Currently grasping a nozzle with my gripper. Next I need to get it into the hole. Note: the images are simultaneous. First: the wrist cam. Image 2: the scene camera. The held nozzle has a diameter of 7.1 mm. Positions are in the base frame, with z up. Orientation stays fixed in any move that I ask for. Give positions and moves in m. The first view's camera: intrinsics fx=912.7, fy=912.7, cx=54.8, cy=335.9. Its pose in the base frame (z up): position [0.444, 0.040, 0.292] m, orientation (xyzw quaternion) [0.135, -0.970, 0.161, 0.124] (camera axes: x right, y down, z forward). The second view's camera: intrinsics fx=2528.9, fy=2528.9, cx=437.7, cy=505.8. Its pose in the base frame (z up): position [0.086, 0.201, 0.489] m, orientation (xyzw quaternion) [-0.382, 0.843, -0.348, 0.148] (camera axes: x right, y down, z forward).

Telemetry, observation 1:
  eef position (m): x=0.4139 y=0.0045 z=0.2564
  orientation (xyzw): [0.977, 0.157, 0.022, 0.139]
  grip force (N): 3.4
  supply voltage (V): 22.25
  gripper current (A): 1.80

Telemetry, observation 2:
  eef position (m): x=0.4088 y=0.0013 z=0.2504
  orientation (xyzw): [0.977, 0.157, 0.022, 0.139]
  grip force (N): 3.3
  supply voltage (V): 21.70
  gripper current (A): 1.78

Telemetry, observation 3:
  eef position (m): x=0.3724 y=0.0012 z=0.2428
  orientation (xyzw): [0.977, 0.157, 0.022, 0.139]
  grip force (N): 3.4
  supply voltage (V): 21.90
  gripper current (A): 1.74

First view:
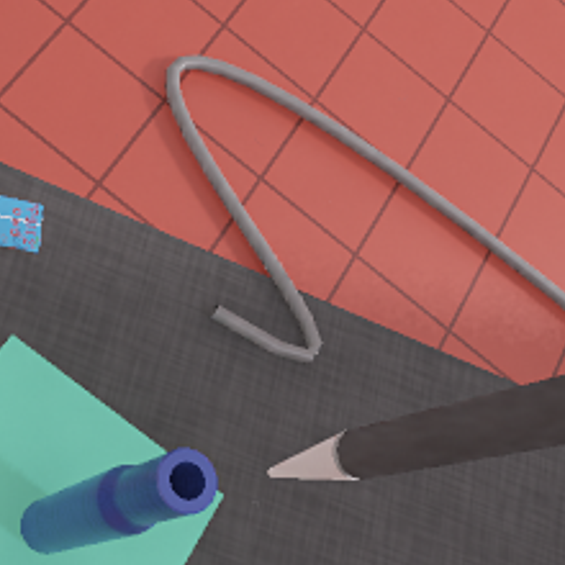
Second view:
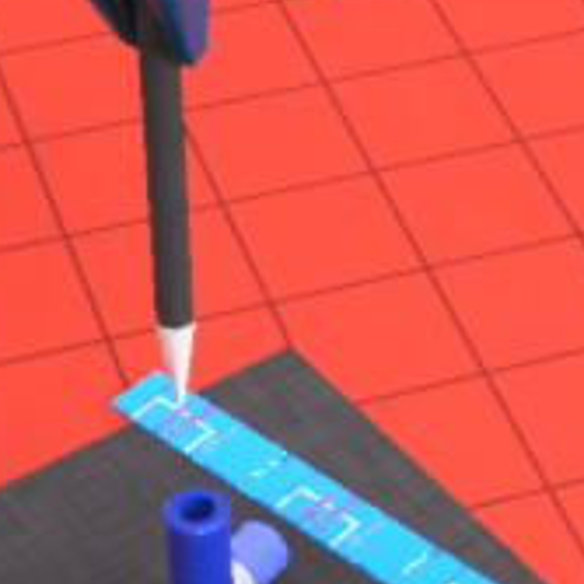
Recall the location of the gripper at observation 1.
x=0.4139 y=0.0045 z=0.2564

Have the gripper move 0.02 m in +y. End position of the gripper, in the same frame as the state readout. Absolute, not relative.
x=0.3724 y=0.0212 z=0.2428
